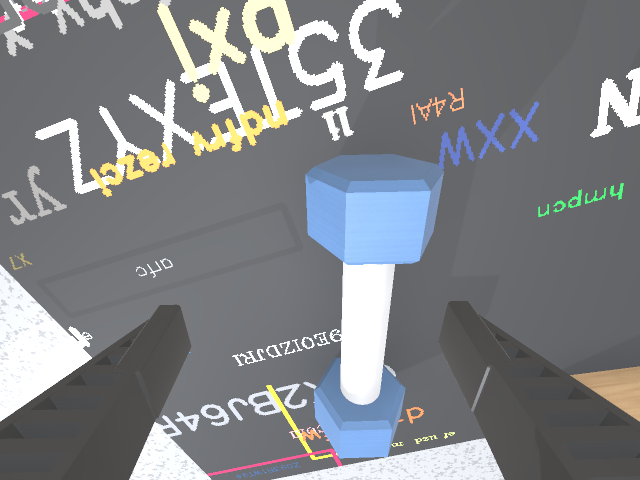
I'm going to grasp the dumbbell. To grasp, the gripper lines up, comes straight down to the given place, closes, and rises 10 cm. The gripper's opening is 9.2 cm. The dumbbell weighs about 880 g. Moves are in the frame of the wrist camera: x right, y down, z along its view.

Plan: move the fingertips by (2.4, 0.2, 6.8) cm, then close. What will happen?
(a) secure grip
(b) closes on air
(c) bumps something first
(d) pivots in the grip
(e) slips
a

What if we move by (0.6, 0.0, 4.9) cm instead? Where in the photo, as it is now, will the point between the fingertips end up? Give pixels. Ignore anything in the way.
(328, 298)

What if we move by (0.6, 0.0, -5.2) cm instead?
(343, 406)

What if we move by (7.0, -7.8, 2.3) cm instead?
(475, 131)

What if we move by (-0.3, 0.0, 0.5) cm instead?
(308, 321)

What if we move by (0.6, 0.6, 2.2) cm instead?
(330, 324)

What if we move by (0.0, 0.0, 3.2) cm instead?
(316, 304)

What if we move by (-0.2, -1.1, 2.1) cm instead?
(311, 286)

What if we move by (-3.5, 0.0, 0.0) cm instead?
(219, 324)
